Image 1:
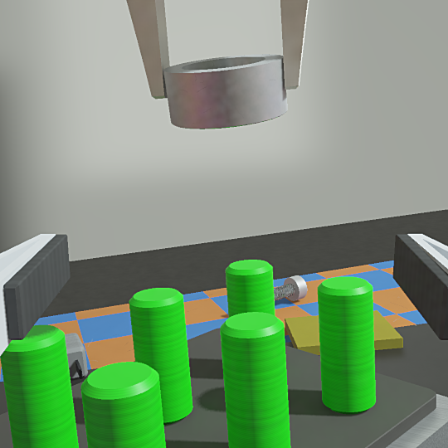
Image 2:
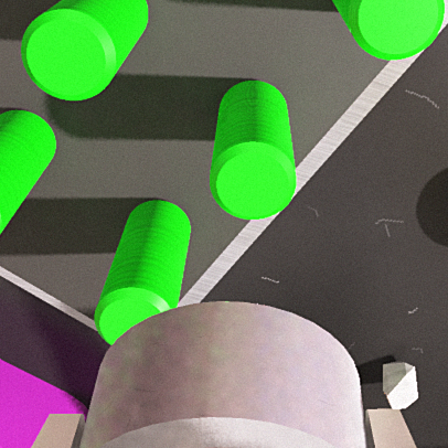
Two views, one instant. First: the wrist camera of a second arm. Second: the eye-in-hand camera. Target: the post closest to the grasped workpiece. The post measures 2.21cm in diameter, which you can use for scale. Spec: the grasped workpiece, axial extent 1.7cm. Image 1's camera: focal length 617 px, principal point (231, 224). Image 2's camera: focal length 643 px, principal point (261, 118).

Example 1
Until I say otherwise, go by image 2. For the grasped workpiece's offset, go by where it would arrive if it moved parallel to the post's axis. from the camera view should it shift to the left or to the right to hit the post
to the right
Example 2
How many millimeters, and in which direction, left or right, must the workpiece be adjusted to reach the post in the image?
3.4 mm, right
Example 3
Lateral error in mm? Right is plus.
-3.4 mm
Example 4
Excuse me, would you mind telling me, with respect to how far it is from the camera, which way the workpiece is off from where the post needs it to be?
Too near the camera
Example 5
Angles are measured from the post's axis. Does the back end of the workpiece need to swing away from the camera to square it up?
No
